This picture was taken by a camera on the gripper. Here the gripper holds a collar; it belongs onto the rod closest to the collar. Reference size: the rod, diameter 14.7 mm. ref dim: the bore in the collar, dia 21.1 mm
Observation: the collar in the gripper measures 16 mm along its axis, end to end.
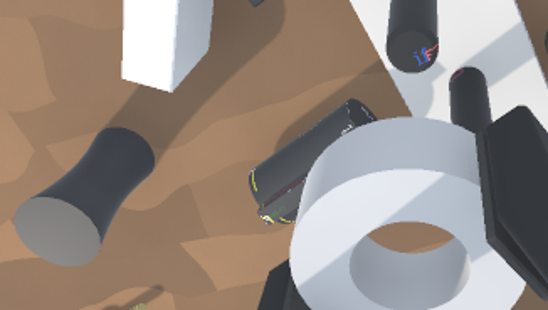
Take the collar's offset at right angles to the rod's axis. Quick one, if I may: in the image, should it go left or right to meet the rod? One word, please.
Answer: left

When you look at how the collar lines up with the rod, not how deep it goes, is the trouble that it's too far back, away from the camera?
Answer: No
